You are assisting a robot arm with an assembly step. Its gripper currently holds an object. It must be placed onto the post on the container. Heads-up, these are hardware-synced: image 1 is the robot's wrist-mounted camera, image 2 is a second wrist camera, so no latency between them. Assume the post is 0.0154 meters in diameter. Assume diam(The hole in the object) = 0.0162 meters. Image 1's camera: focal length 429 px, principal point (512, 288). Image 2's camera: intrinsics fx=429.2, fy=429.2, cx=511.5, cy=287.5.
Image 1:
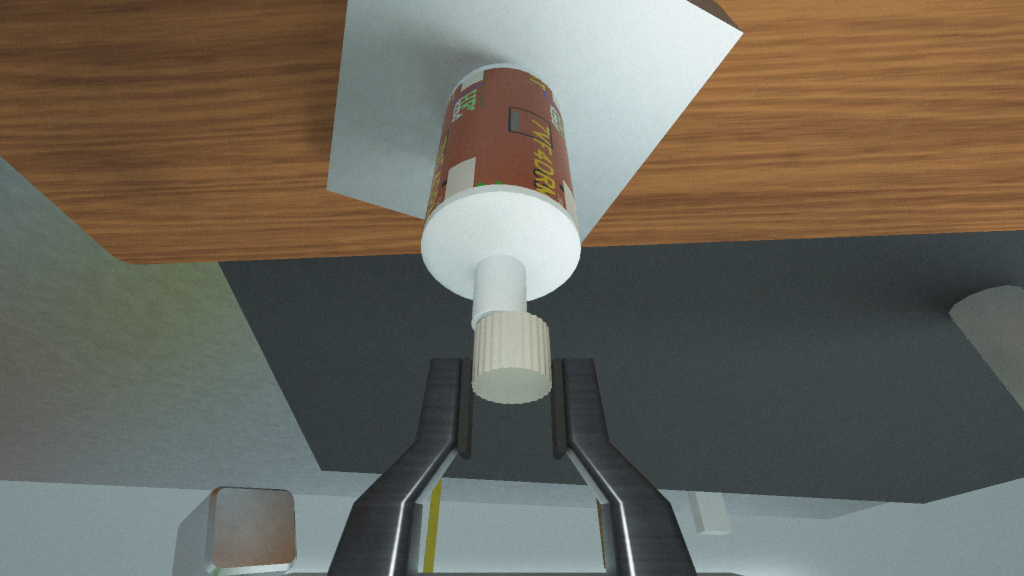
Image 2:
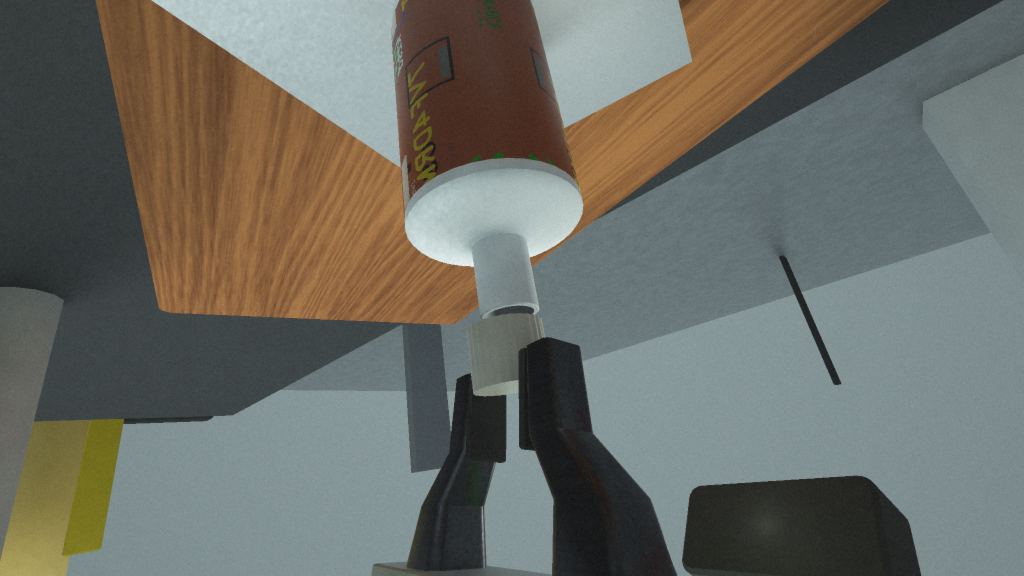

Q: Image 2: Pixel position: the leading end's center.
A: (504, 326)
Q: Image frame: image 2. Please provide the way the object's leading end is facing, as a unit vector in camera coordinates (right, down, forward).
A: [-0.15, -0.92, 0.37]
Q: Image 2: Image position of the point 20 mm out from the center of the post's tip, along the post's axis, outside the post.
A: (522, 391)
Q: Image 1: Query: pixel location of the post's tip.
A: (499, 326)
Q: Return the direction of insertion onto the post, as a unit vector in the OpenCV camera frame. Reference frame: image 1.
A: [0.00, -0.77, 0.63]
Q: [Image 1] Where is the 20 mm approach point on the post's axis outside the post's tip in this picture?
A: (497, 393)
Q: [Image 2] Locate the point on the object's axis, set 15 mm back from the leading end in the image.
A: (512, 383)
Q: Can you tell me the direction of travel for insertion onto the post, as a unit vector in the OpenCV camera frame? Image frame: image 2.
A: [-0.15, -0.92, 0.37]
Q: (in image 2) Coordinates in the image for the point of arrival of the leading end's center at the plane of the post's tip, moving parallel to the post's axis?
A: (502, 318)
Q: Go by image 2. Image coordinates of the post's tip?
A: (510, 314)
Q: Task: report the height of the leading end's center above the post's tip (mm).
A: 2 mm
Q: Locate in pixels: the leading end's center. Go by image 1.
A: (511, 332)
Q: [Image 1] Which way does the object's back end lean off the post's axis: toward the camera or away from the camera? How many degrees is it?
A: 0°
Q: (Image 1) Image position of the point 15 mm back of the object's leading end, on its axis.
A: (511, 382)
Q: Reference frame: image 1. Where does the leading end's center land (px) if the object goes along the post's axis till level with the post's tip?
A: (511, 326)
